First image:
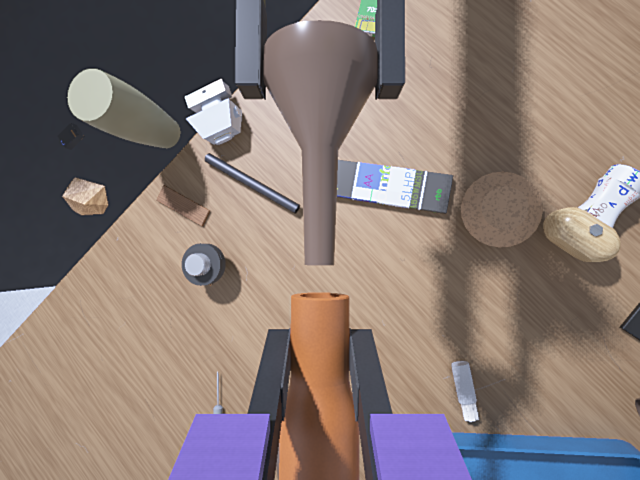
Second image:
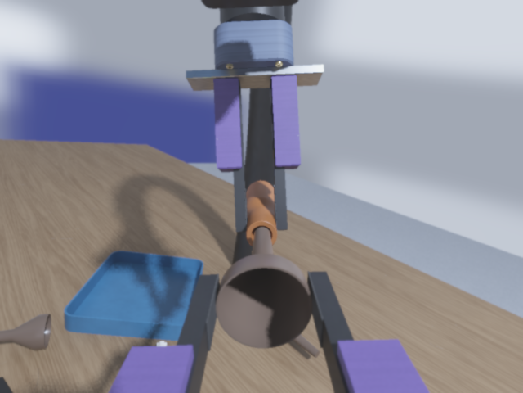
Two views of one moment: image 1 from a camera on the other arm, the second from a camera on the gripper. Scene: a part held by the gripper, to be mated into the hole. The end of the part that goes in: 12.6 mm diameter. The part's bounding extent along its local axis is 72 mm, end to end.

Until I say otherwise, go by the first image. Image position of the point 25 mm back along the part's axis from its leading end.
[319, 191]

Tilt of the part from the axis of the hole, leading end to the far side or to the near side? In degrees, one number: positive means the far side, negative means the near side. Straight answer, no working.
0

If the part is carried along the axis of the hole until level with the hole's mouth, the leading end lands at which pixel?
[319, 297]

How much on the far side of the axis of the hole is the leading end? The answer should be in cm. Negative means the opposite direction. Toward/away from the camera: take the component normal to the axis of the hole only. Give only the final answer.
-0.55

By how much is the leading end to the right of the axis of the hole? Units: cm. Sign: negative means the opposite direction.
-0.04

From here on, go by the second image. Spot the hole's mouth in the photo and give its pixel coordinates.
[261, 235]

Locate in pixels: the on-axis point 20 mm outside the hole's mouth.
[262, 249]

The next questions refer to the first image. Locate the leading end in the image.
[319, 265]

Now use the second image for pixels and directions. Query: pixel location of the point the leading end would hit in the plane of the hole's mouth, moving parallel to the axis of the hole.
[262, 227]

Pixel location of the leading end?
[262, 234]

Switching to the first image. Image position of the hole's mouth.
[320, 295]

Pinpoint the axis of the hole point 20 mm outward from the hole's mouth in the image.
[320, 238]

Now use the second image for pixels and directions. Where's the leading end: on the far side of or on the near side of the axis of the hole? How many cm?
0.55 cm to the near side

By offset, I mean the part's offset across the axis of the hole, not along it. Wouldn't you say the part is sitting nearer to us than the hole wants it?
Yes
